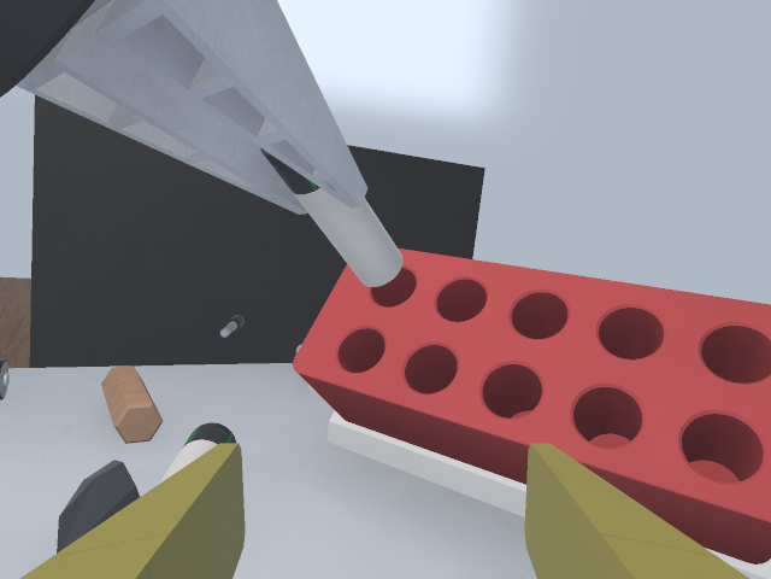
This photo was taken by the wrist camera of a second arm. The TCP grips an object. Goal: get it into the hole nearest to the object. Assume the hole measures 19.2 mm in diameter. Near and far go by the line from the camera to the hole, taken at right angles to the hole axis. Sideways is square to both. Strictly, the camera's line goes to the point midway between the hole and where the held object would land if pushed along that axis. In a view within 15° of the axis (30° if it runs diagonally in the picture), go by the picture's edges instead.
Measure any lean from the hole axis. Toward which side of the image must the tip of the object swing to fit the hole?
Left

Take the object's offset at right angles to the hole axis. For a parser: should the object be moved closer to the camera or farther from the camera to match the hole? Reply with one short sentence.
It should be moved farther from the camera.

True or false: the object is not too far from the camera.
True

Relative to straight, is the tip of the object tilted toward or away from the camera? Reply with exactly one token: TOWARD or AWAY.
TOWARD
